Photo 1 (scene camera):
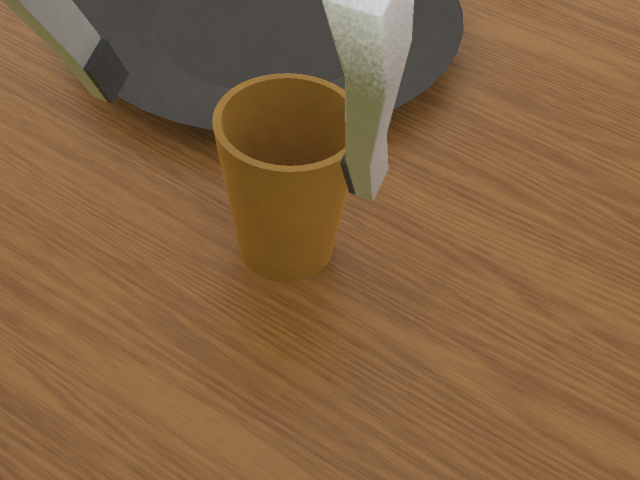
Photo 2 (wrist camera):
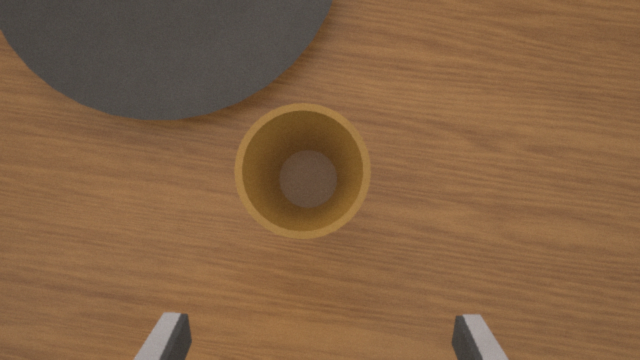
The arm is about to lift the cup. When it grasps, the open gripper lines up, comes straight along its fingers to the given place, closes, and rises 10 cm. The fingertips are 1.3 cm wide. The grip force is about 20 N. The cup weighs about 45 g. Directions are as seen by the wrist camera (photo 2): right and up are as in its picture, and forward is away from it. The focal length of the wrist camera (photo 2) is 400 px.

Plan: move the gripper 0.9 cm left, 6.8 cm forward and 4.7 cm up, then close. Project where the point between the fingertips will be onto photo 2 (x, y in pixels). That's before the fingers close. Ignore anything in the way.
[304, 190]

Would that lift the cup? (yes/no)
yes

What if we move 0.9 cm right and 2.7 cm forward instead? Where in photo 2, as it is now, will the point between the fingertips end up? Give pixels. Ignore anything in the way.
[342, 304]

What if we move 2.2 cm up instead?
[321, 266]

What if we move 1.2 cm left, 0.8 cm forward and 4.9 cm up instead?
[289, 189]

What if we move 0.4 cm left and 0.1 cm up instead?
[310, 325]

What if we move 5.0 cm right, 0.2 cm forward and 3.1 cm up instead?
[459, 240]
